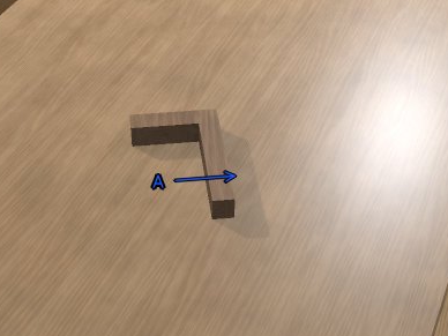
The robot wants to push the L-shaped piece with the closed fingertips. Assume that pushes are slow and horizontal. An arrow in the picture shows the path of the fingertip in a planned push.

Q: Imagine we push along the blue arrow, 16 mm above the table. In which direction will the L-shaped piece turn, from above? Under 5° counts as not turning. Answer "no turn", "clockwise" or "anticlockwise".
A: anticlockwise
